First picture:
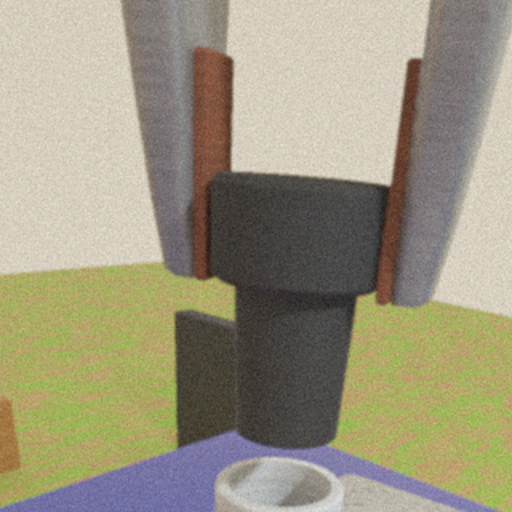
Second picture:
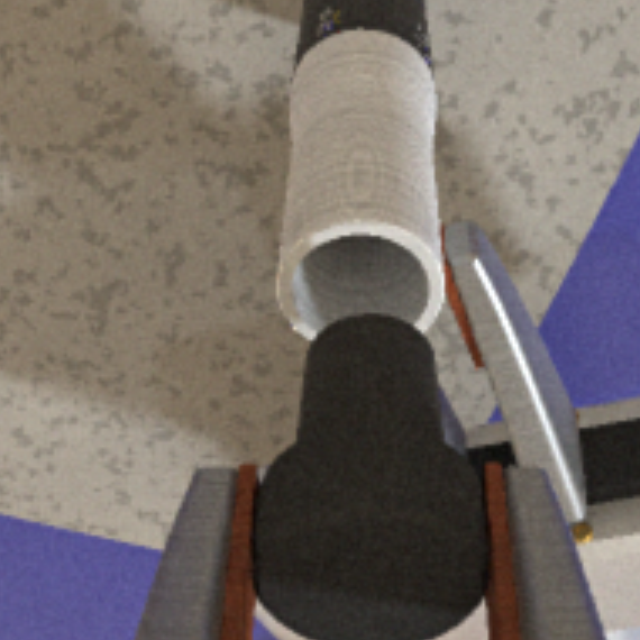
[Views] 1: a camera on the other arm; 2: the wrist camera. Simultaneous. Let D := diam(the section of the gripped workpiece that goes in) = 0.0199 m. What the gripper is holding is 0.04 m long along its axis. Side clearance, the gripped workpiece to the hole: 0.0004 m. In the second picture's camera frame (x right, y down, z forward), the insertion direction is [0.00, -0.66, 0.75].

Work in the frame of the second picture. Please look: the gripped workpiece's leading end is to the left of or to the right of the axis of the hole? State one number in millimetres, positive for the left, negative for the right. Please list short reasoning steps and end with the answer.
Tip at (370, 364), hole at (360, 291)
Gap along the axis ≈ 12.5 mm
Pushed straight in, it lands at (370, 310)
Its miss has a component of 10.2 px to the right
Scale that way ≈ 6.65 px/mm
Offset = 10.2 / 6.65 = 1.5 mm
=> -1.5
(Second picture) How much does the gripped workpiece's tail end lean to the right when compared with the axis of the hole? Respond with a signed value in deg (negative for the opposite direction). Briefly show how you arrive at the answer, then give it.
Tip at (370, 364)
30 mm back along its center line: (370, 526)
If it were straight, that would be at (370, 526)
The difference has a component of 0.0 px to the right
At about 8.18 px/mm, that's 0.0 / 8.18 = 0.0 mm
Its tail end leans asin(0.0 / 30) = 0° that way
=> 0
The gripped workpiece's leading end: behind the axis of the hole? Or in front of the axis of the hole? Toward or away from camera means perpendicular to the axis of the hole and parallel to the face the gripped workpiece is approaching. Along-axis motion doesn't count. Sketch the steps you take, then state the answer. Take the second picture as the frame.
The second picture: tip at (370, 364), hole at (360, 291)
The first picture: tip at (286, 429), hole at (280, 482)
Let g be the gap along the axis, d the offset away from the second picture's camera, and s the offset to the right in the second picture
s ≈ 1.5 mm
In the second picture it looks 10.3 mm out along the axis: 0.6 g + 0.8 d - 0.01 s = 10.3
In the first picture it looks 9.7 mm out along the axis: 0.9 g - 0.41 d - 0.13 s = 9.7
Solving: g = 12.6 mm, d = 3.5 mm
=> Behind
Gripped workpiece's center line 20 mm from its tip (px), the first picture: (294, 315)
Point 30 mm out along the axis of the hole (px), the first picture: (291, 325)
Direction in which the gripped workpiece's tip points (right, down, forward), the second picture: [0.00, -0.66, 0.75]
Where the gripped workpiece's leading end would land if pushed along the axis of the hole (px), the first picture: (281, 491)
